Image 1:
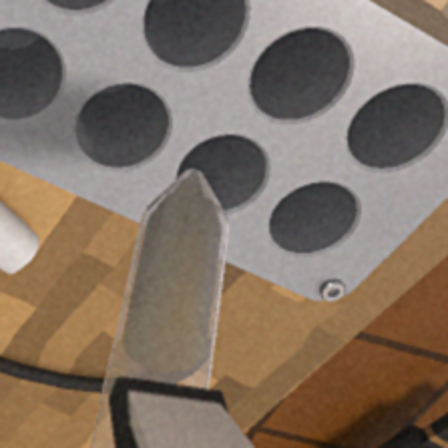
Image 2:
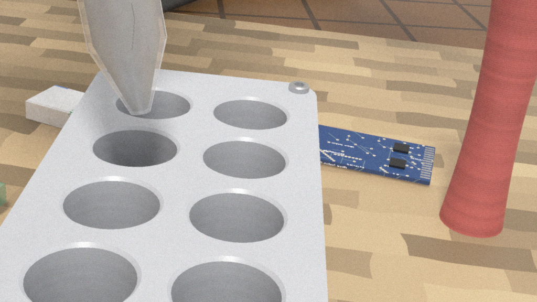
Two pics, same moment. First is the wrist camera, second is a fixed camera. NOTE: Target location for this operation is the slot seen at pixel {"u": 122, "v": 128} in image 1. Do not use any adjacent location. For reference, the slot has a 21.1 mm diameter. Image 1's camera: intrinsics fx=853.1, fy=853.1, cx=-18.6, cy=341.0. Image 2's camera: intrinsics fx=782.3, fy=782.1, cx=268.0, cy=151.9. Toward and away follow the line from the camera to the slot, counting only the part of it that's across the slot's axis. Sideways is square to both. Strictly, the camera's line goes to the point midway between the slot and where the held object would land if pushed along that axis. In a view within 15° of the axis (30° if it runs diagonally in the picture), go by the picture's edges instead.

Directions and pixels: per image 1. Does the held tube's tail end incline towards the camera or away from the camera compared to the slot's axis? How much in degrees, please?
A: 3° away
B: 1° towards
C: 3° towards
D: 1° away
A
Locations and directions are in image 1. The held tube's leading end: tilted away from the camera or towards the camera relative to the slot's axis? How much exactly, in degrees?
3° towards
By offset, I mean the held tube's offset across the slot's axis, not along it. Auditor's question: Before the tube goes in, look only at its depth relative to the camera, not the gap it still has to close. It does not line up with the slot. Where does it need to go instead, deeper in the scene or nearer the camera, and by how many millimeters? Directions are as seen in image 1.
Nearer the camera, 8 mm
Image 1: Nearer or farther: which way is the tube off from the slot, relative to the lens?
Farther
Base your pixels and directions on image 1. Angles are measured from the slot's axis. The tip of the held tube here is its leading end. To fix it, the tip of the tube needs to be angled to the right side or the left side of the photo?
It needs to be angled to the left side.
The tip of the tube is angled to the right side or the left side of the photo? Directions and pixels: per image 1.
It is angled to the right side.
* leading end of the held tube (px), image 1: (192, 177)
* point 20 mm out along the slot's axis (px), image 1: (132, 175)
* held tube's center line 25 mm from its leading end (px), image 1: (179, 256)
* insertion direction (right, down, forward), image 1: [0.01, -0.67, 0.74]
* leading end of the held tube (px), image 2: (140, 112)
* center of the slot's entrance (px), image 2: (135, 145)
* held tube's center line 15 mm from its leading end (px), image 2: (128, 47)
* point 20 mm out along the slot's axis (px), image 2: (137, 71)
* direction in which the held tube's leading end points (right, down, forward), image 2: [0.14, 0.95, 0.29]
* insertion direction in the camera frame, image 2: [-0.10, 0.89, 0.45]
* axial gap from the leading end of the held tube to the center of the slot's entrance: 16 mm
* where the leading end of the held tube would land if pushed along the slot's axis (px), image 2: (139, 172)
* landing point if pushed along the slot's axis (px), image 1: (181, 141)
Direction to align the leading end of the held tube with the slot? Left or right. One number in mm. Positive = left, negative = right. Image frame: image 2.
1
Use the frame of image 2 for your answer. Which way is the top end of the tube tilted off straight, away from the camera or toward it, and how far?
Away from the camera, 12 degrees
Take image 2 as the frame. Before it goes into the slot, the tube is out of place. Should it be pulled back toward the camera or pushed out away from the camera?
Pushed out
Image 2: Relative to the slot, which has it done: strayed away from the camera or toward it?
toward
